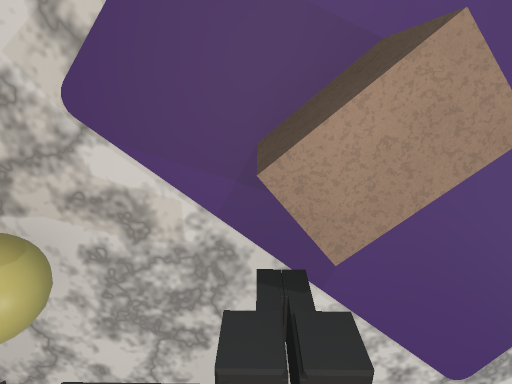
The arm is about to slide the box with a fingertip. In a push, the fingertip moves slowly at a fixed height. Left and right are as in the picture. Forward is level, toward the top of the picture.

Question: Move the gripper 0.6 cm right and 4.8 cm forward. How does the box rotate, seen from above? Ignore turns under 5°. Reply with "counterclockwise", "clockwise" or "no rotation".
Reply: clockwise

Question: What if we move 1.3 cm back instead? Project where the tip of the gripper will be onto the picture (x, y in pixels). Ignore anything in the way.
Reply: [279, 315]

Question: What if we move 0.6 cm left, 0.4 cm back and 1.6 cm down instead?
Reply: [264, 275]

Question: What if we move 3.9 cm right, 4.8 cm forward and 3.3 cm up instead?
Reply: [428, 225]
